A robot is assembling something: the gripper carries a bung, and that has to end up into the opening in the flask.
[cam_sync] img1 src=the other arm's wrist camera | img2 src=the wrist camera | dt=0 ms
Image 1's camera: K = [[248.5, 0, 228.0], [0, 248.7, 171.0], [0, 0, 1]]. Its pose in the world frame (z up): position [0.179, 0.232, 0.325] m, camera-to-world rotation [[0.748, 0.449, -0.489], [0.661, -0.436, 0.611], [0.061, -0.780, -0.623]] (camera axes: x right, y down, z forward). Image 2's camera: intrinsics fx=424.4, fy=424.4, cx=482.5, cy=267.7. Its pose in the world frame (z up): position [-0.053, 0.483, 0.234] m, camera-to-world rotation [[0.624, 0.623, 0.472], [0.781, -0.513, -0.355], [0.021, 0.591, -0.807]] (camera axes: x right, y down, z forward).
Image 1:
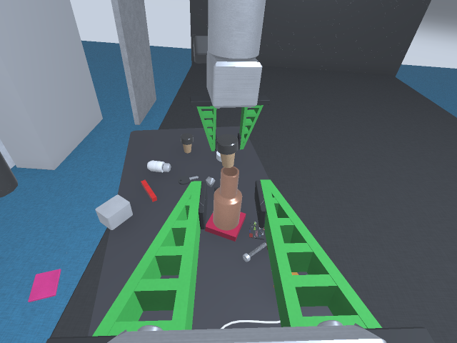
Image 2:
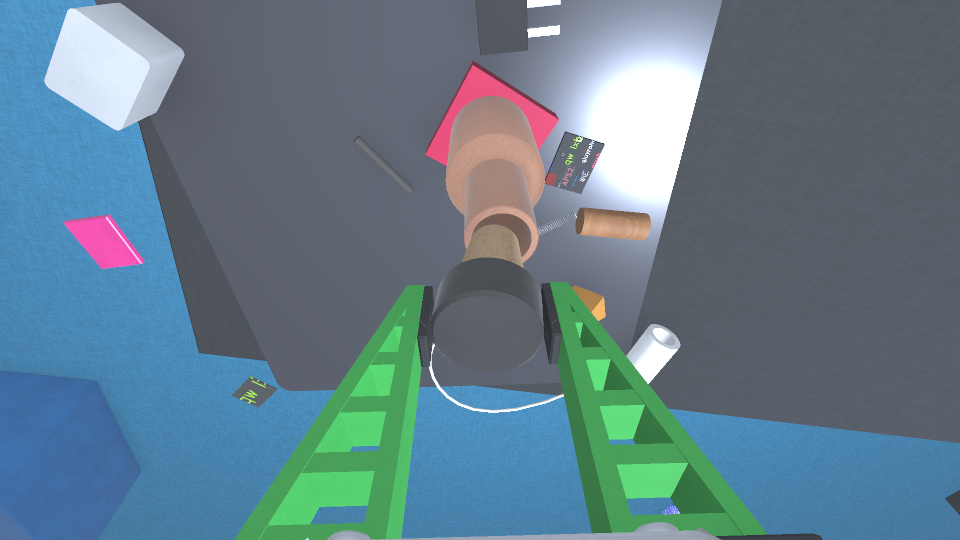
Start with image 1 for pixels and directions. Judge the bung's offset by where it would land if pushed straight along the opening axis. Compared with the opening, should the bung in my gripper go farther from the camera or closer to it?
It should go closer to the camera.
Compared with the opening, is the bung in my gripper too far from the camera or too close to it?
It's too far from the camera.
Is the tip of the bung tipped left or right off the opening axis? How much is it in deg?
5° right
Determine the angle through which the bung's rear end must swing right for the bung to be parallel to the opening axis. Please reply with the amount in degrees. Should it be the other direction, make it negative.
+5
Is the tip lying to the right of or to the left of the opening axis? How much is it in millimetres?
4 mm left
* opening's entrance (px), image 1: [230, 171]
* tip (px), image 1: [228, 164]
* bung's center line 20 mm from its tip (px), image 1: [227, 152]
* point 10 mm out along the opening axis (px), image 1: [230, 165]
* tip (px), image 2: [494, 245]
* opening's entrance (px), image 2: [501, 240]
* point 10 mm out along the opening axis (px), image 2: [503, 256]
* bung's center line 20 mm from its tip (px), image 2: [490, 285]
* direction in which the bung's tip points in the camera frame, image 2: [0.07, -0.59, 0.80]
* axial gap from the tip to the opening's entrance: 9 mm
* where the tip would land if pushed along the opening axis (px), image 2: [493, 230]
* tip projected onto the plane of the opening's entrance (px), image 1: [227, 169]
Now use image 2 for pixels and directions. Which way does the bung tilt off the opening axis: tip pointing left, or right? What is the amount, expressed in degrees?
5° right
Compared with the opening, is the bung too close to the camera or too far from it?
Too close
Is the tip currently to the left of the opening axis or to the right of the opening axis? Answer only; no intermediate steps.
left
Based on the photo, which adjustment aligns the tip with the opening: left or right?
right
